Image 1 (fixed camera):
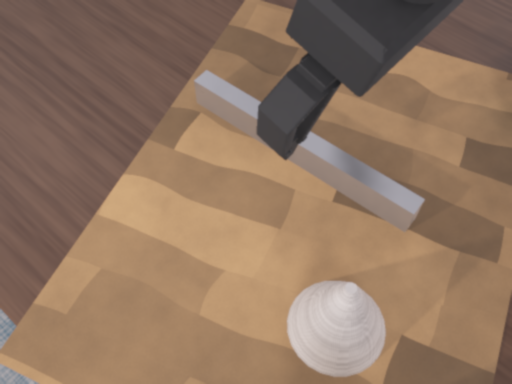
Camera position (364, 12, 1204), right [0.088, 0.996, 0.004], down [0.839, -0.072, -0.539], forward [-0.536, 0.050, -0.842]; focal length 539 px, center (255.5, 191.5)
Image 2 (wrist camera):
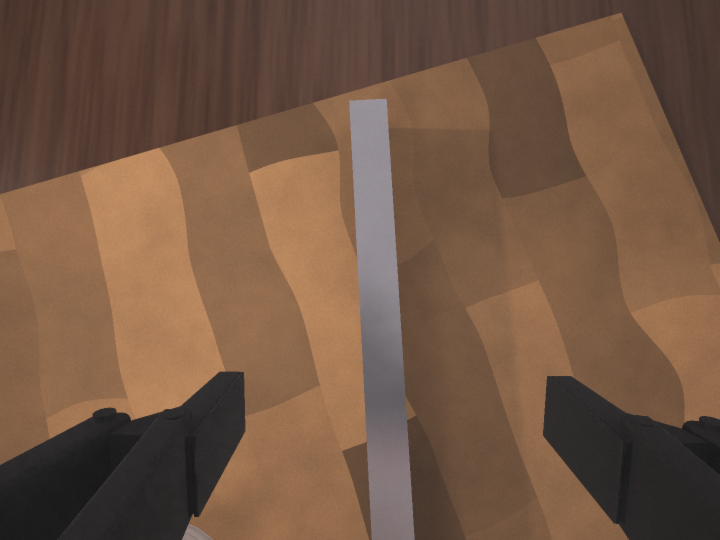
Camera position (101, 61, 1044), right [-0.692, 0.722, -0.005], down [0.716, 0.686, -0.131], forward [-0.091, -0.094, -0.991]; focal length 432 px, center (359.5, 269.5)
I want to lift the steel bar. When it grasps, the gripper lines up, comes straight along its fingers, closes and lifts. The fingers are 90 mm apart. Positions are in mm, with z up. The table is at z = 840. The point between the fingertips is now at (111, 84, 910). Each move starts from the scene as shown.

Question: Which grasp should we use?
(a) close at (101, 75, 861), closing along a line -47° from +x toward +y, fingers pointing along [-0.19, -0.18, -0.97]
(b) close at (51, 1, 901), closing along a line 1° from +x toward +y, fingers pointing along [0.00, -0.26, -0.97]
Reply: (a)

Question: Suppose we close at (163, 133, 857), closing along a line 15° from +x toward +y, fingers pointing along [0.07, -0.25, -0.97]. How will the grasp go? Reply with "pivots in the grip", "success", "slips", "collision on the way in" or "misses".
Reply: pivots in the grip

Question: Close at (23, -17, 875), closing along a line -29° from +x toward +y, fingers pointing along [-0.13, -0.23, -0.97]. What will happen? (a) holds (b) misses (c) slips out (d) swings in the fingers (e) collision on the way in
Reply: b

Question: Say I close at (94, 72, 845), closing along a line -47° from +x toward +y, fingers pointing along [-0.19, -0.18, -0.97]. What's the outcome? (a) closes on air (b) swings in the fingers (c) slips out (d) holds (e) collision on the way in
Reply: d

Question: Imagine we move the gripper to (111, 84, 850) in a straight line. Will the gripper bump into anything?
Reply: No

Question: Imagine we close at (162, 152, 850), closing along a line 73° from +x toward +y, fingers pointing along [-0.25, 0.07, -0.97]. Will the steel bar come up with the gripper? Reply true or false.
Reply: false
